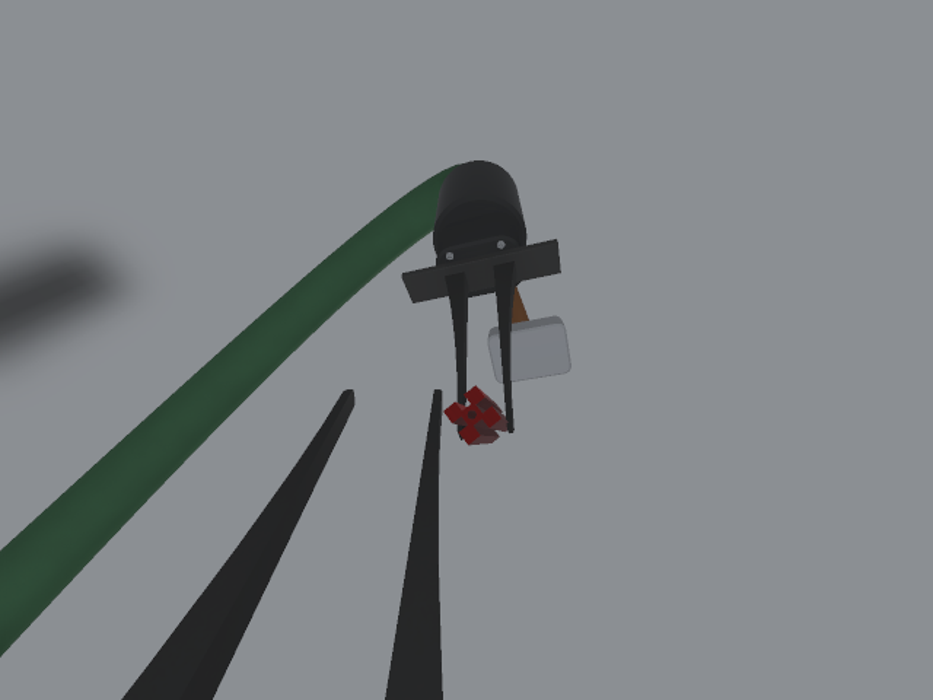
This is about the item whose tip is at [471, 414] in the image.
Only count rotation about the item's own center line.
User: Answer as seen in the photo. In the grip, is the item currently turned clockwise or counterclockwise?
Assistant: counterclockwise
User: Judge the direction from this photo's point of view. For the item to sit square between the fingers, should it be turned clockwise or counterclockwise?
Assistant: clockwise
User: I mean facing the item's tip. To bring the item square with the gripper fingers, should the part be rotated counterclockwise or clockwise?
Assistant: clockwise
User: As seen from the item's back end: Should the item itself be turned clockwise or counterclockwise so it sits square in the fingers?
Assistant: counterclockwise
